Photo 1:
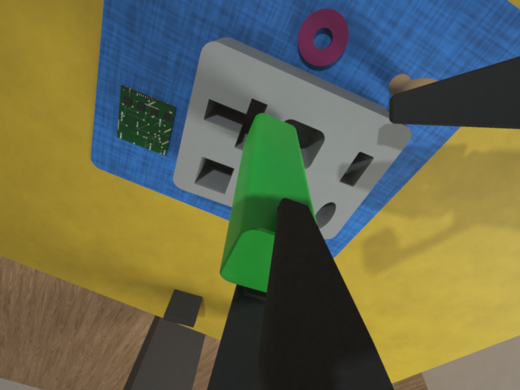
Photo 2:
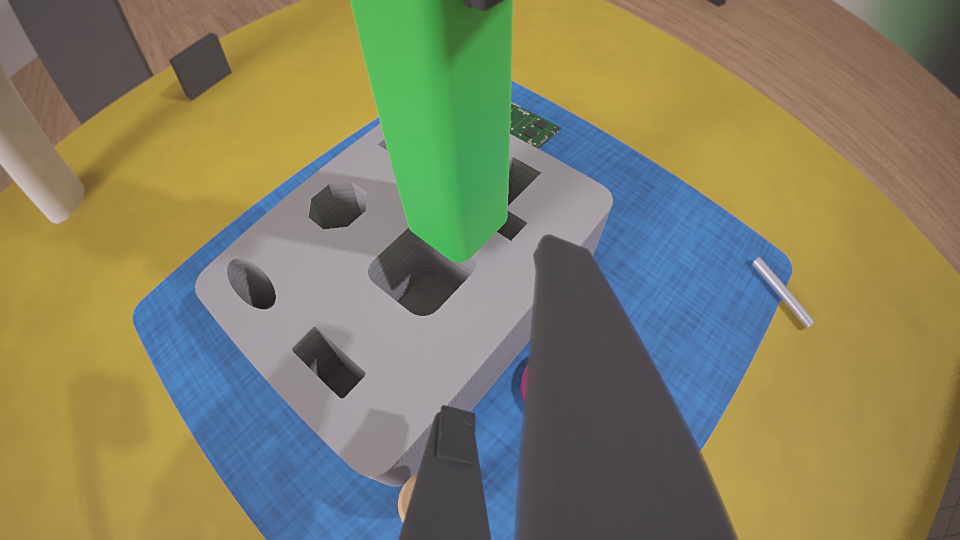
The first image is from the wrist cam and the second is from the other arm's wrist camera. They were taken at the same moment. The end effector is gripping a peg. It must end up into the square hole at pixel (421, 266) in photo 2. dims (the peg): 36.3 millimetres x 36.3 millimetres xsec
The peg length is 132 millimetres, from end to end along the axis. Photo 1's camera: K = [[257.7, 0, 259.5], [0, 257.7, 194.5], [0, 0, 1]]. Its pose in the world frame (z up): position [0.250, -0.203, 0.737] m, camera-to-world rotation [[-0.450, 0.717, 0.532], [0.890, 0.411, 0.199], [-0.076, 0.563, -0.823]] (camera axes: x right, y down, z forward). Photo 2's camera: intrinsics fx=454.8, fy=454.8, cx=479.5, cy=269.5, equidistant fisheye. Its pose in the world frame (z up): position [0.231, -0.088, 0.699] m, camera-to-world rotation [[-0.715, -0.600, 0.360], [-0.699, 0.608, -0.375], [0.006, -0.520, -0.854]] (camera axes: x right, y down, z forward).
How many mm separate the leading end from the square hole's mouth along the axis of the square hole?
9 mm
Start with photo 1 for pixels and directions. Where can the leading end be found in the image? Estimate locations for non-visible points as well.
(269, 138)
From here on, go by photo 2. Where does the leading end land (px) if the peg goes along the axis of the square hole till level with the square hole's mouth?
(458, 231)
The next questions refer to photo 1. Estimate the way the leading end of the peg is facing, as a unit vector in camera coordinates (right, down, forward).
[0.03, -0.58, 0.81]
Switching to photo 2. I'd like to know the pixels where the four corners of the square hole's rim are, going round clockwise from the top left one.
(360, 272), (419, 217), (484, 261), (424, 323)
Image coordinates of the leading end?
(457, 220)
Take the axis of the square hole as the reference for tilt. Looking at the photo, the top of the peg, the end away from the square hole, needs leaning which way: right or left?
right
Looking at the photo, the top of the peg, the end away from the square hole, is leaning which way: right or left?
left
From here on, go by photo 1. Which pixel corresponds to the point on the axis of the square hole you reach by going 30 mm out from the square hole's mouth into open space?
(298, 161)
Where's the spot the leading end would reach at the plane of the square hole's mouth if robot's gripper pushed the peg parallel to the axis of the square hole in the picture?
(269, 134)
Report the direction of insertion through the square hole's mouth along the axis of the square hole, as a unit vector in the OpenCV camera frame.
[0.08, -0.56, 0.82]
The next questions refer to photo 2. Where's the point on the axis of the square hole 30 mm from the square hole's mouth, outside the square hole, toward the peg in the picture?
(414, 227)
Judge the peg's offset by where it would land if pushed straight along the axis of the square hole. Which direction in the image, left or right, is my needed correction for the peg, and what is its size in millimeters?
Left, 19 mm
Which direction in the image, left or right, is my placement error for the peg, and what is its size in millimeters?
Right, 19 mm
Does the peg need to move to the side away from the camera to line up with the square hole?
No
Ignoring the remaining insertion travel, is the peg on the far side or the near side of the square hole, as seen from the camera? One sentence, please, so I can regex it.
It is on the far side.
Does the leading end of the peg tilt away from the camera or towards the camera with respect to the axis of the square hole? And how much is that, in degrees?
2 degrees away
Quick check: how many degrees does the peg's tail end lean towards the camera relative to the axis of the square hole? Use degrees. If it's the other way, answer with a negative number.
2
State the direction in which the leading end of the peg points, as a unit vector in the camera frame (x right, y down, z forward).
[0.03, 0.49, 0.87]
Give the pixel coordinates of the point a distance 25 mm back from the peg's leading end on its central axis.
(453, 185)
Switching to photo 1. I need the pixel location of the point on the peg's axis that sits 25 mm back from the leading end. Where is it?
(269, 152)
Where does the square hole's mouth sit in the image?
(296, 145)
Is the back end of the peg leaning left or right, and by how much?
Right, 3°
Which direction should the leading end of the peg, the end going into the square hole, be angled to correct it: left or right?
right
